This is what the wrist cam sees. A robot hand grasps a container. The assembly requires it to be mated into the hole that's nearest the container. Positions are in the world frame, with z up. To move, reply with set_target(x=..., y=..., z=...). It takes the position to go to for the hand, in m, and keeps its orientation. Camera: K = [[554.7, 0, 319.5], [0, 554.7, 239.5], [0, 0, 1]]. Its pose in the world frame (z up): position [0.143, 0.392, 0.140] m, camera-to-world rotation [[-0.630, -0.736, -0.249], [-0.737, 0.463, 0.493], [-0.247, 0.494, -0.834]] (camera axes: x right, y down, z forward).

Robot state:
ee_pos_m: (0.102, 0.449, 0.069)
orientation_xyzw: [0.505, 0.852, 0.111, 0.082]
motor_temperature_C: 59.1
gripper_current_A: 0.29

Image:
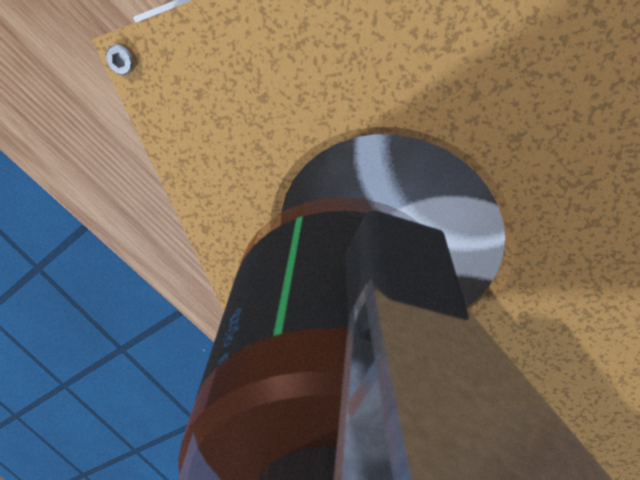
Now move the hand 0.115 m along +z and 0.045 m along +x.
set_target(x=0.147, y=0.449, z=0.184)

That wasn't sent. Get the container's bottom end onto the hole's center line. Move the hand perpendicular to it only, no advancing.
set_target(x=0.102, y=0.439, z=0.069)
